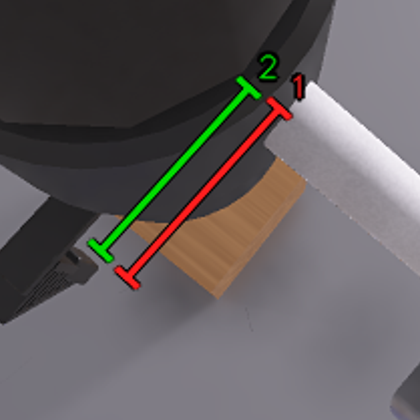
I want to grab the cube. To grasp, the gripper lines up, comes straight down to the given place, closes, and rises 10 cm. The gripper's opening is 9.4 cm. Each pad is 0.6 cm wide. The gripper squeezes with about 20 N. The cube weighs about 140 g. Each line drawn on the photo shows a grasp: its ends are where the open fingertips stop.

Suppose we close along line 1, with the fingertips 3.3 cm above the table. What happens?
It's held firmly, and lifts cleanly.
